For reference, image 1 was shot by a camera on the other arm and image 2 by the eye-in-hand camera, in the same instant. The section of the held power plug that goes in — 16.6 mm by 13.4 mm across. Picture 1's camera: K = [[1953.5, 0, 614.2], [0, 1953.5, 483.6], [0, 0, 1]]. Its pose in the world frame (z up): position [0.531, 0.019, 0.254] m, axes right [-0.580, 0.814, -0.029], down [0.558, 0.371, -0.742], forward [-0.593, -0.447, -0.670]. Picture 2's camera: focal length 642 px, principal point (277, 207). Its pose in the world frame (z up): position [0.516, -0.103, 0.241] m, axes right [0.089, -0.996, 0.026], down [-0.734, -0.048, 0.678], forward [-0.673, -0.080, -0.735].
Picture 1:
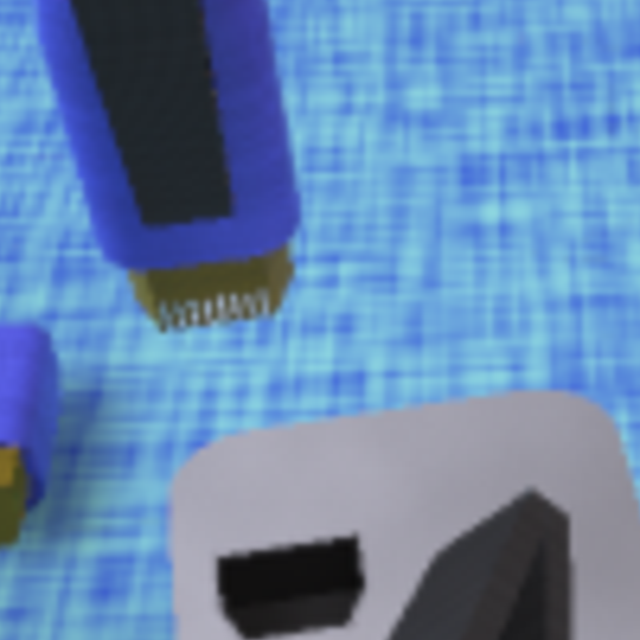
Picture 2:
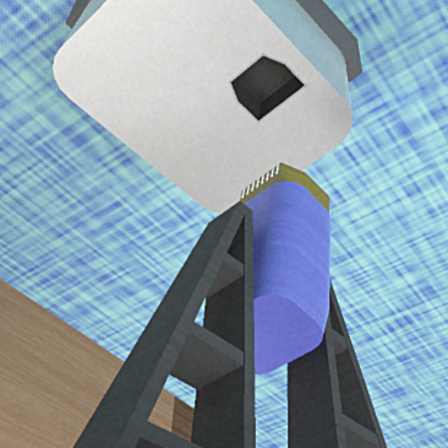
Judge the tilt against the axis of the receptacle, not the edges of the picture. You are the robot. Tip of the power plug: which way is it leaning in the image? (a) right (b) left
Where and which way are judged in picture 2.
a
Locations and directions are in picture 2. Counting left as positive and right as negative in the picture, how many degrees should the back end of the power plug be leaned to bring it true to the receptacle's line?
-3°
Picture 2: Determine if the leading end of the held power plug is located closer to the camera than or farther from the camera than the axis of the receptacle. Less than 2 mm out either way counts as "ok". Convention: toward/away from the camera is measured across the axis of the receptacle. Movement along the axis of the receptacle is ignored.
Farther
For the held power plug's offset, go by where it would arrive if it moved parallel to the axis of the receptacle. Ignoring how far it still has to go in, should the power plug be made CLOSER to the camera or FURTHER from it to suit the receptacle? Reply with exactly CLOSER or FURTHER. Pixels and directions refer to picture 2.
CLOSER
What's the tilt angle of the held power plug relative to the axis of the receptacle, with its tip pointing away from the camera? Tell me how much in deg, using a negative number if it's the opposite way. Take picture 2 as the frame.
4
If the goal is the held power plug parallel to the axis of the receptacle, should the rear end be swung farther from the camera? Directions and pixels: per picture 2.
Yes
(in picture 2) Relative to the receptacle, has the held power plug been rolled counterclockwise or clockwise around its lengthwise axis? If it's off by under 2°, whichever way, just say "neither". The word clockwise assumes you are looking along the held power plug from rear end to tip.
neither
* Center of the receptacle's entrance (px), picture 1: (292, 589)
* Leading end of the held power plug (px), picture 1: (214, 279)
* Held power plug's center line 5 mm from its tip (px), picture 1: (206, 245)
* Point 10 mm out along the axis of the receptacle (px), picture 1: (280, 532)
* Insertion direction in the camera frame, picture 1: [0.02, 0.69, 0.72]
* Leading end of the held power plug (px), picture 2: (281, 195)
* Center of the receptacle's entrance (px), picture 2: (264, 86)
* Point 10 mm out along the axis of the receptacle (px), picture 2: (262, 105)
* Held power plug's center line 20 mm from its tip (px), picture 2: (274, 253)
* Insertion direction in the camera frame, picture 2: [0.02, -0.64, 0.77]
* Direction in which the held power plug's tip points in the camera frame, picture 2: [0.08, -0.58, 0.81]
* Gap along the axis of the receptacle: 43.1 mm
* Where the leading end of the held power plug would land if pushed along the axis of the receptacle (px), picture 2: (284, 97)
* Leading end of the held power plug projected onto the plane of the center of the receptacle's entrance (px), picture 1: (272, 554)
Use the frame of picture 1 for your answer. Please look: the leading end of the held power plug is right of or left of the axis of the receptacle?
Left
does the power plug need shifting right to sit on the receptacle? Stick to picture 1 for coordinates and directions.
yes
